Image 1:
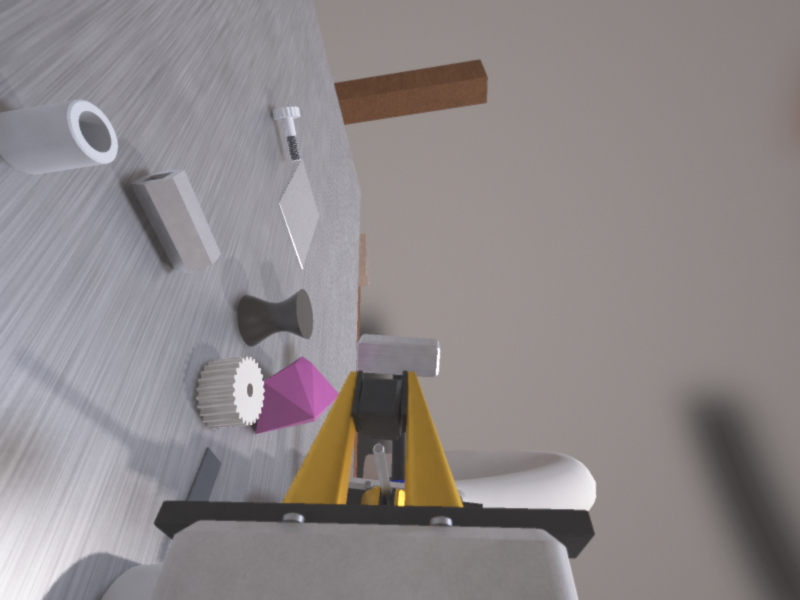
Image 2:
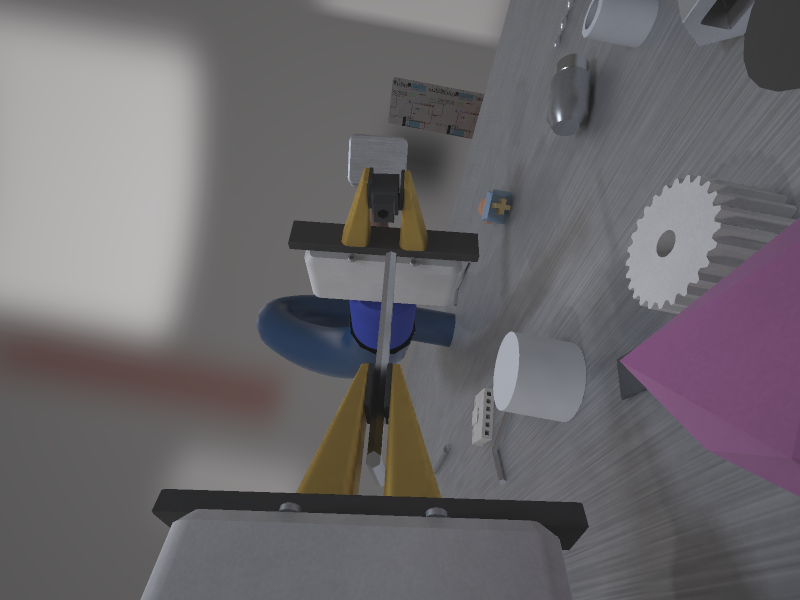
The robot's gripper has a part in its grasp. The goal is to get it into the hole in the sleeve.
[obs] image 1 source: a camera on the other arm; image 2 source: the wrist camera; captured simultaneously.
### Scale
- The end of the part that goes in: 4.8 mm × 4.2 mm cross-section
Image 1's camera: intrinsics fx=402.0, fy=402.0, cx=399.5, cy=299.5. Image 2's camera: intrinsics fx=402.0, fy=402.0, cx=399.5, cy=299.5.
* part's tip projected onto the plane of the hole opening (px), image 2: x=395, y=212
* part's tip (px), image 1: x=378, y=448
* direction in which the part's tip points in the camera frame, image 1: [-0.04, -0.72, -0.70]

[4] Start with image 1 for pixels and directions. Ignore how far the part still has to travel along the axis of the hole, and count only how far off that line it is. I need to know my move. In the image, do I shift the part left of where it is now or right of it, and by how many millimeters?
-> Right of it, 4.8 mm
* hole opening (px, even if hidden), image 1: x=386, y=426
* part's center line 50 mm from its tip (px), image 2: x=381, y=368
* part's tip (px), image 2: x=391, y=254
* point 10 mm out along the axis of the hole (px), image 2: x=381, y=228
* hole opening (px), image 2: x=383, y=214

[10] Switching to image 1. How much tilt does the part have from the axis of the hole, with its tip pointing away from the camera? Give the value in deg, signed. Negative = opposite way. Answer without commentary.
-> 6

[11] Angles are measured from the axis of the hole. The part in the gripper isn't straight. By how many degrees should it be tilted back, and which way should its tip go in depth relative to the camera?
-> 6°, tip toward the camera
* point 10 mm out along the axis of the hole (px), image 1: x=388, y=436

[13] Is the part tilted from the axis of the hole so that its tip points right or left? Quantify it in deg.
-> right, 2 degrees

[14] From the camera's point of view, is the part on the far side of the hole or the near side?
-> The far side
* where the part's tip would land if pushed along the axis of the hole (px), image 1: x=371, y=421

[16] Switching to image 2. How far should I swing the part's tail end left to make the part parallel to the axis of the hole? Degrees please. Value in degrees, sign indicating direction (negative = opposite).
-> 1

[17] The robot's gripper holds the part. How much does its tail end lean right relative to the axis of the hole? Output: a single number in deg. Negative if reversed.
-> 1
